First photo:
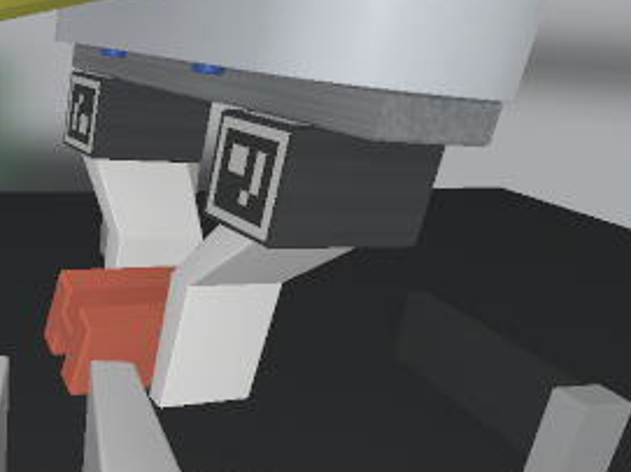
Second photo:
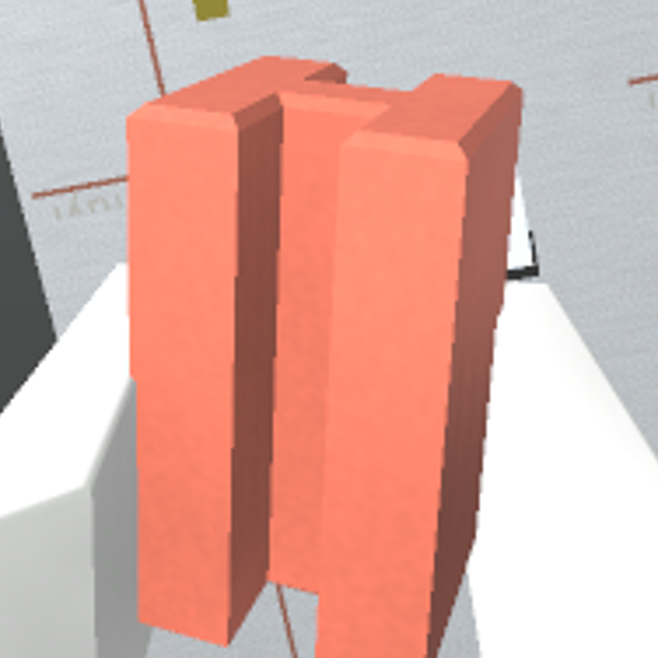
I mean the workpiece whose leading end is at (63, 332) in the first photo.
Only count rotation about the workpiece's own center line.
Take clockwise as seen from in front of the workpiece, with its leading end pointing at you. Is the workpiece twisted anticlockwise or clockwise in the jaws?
clockwise
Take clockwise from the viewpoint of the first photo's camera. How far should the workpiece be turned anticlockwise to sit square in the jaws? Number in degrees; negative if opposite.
+17
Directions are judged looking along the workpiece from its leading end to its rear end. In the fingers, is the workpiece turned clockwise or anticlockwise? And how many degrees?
clockwise, 17°
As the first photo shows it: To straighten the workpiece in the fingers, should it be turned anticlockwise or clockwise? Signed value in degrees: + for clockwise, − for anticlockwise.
-17
